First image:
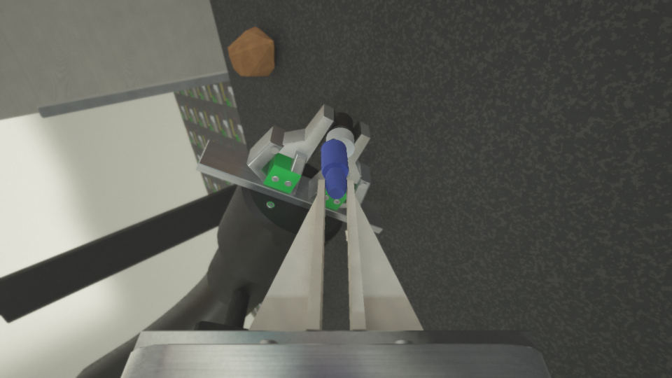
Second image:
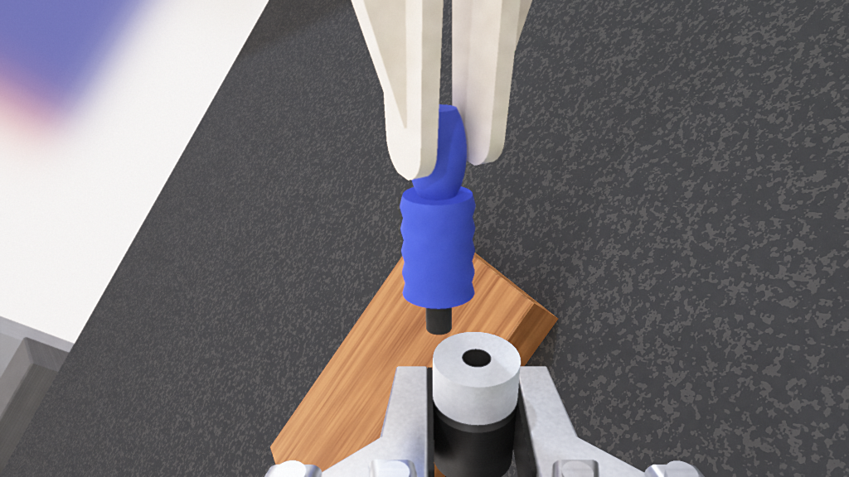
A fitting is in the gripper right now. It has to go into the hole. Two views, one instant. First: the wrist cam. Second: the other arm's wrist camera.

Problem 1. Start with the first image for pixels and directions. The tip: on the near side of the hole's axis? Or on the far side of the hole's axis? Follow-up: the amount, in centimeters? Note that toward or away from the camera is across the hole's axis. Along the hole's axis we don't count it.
0.7 cm to the near side
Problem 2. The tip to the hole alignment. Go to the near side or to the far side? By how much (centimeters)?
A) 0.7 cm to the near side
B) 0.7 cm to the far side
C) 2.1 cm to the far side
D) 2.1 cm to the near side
B
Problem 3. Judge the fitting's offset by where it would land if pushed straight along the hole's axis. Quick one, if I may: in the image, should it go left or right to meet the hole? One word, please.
right
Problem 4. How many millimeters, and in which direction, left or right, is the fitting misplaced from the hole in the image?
3 mm, left
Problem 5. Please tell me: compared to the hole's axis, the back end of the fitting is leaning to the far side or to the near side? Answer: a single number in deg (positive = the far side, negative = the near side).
-6.3
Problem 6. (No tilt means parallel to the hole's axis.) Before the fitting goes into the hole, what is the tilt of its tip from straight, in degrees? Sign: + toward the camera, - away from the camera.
-6.3°
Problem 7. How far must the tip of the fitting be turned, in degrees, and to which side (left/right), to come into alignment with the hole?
2.5 degrees, right
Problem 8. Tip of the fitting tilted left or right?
Left
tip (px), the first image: [333, 142]
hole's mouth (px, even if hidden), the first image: [340, 148]
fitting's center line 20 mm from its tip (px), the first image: [334, 166]
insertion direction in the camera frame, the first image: [0.00, -0.73, 0.68]
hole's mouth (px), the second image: [476, 357]
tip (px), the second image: [438, 328]
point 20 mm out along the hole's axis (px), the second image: [481, 255]
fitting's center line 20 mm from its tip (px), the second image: [437, 220]
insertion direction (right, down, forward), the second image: [0.00, 0.88, 0.47]
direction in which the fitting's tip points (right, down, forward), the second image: [0.02, 0.93, 0.37]
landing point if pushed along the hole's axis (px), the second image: [438, 343]
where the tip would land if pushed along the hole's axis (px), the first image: [333, 138]
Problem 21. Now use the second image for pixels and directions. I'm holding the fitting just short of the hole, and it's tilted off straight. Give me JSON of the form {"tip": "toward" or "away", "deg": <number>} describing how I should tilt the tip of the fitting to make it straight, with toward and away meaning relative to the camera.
{"tip": "away", "deg": 6.6}
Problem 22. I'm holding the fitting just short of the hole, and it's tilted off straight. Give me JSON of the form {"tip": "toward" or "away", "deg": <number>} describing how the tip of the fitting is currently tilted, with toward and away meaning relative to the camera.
{"tip": "toward", "deg": 6.6}
